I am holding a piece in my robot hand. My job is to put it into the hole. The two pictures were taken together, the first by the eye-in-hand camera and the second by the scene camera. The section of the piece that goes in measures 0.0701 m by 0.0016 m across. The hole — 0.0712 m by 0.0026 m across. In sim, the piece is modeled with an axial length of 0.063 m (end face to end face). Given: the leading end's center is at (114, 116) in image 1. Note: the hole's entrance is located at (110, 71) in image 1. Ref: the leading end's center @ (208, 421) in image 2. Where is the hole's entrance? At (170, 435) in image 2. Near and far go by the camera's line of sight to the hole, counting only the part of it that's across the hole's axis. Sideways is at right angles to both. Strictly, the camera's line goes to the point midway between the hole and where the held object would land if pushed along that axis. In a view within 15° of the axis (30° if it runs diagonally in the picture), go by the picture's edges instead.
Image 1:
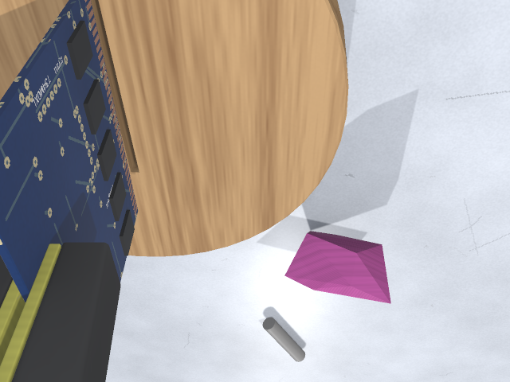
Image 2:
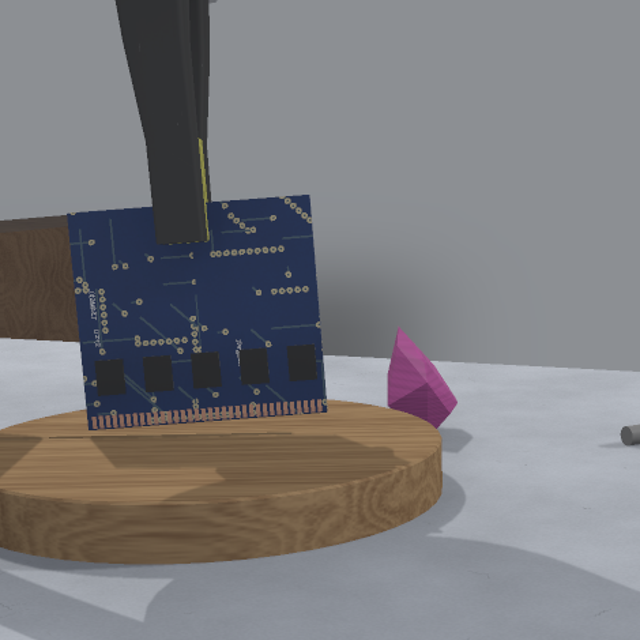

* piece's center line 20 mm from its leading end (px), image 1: (96, 164)
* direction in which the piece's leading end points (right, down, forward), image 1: [0.00, -0.68, 0.74]
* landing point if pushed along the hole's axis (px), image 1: (118, 107)
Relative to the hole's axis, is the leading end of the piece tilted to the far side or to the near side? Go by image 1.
far side
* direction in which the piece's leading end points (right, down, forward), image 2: [0.08, 0.99, 0.09]
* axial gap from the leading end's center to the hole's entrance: 4.1 mm
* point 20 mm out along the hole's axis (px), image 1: (85, 120)
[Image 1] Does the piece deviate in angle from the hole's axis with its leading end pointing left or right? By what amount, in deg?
left, 2 degrees
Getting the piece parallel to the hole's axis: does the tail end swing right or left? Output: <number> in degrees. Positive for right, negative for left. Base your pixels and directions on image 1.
-2
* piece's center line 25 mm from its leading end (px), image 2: (200, 336)
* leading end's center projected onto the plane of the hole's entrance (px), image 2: (209, 434)
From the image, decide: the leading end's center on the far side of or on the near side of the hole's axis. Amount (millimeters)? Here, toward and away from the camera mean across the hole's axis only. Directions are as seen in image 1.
far side, 9.7 mm
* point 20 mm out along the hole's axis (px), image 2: (167, 368)
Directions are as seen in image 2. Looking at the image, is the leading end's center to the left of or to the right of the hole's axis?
right
